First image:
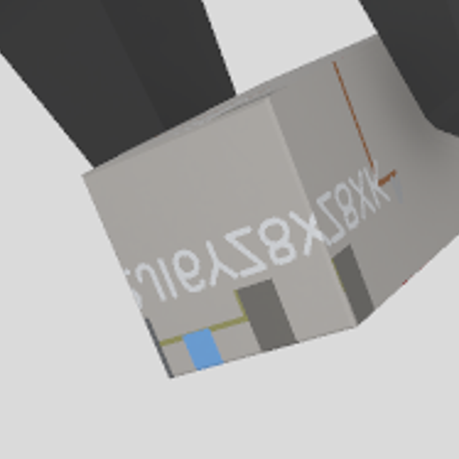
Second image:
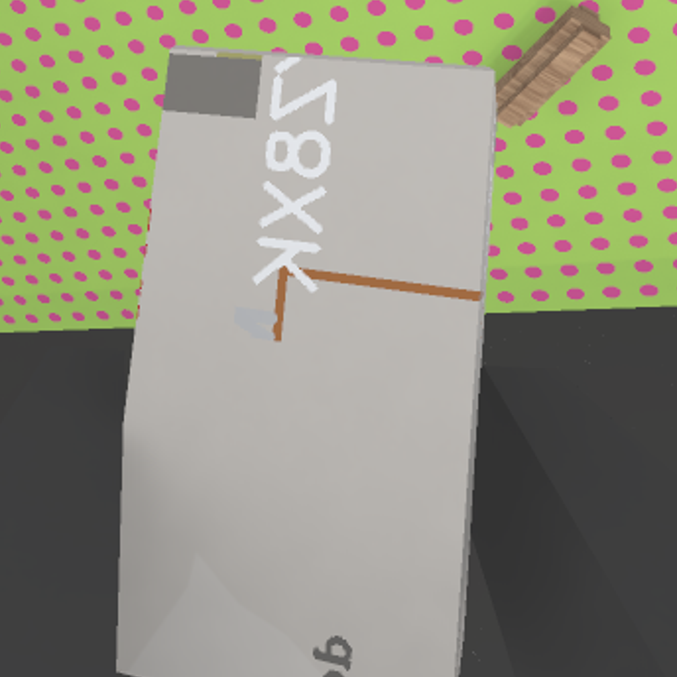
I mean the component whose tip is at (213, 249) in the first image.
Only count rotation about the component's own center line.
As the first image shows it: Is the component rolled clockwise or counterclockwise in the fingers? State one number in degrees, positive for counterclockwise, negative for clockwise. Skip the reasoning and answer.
-20
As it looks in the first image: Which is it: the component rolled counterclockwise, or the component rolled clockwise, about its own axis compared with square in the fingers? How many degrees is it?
20° clockwise
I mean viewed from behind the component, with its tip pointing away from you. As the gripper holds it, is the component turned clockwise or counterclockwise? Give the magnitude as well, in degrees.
20° counterclockwise
